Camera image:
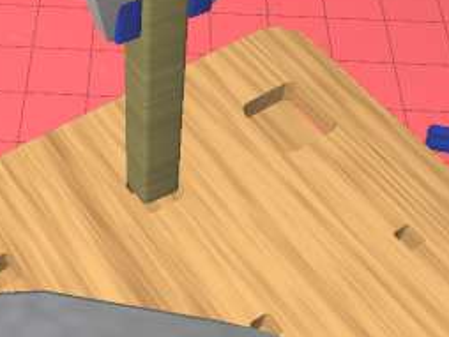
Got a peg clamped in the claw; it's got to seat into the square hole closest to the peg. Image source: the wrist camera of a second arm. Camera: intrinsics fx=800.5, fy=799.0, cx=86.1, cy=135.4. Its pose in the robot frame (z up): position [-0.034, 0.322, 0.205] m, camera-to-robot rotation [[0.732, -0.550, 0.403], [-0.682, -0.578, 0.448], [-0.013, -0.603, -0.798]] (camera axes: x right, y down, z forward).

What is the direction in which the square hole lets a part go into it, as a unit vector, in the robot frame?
[0.00, 0.00, -1.00]

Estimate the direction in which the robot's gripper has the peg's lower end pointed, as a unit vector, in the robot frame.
[-0.05, -0.10, -0.99]

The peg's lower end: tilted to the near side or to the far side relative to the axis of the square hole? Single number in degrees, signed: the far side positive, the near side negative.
-6

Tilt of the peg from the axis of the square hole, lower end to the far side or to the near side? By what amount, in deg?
Near side, 6°

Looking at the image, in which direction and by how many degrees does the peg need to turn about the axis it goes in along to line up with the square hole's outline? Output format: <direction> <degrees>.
counterclockwise 5

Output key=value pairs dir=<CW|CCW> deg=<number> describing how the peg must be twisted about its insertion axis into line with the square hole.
dir=CCW deg=5

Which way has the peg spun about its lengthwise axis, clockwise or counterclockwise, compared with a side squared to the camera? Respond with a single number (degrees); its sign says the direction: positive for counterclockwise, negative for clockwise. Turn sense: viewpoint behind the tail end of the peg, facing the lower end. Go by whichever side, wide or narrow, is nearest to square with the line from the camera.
30
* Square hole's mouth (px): [154, 188]
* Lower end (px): [152, 183]
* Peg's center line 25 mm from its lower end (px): [153, 112]
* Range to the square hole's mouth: 20.1 cm
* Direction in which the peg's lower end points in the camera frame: [0.05, 0.68, 0.73]
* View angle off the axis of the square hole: 33°
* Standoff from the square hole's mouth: 3.1 mm
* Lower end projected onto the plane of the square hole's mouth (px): [151, 190]
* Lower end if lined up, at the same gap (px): [155, 181]
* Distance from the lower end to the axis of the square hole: 1.0 mm
